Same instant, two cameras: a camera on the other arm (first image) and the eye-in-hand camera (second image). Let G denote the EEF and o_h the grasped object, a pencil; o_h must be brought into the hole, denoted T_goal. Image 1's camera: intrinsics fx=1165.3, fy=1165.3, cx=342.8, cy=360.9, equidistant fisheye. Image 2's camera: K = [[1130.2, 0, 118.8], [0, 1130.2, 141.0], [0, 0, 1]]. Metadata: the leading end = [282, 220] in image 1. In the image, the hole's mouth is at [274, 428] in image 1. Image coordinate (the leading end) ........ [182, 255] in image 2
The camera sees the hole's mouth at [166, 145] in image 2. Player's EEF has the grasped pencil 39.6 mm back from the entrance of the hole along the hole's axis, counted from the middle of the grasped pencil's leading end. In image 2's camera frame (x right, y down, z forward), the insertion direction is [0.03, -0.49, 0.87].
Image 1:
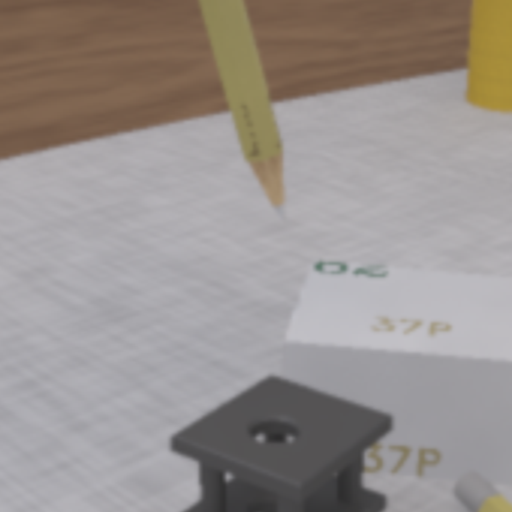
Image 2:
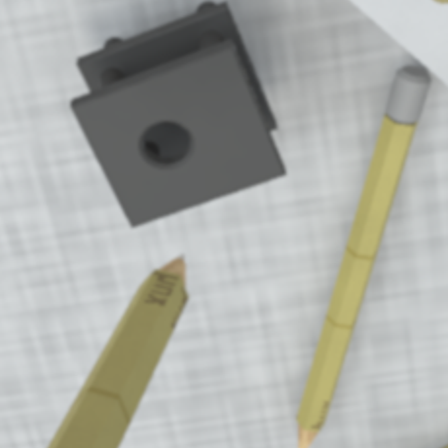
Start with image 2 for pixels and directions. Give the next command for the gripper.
Tilt the pencil's rear end 13 degrees right and 10 degrees to the far side, pivoting on its leading end. Move the pencil 2.3 mm left and 2.7 mm to the far side. Then guide it straight in.
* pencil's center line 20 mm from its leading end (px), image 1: [252, 112]
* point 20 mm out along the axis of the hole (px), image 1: [277, 330]
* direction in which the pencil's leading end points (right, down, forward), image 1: [0.24, 0.87, 0.43]
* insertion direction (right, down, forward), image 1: [-0.05, 0.90, 0.44]
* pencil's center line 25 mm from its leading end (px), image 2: [142, 333]
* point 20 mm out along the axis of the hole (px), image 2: [167, 202]
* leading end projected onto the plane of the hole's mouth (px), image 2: [179, 132]
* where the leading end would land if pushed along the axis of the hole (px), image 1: [277, 419]

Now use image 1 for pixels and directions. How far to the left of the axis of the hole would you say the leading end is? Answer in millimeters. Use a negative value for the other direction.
-0.4
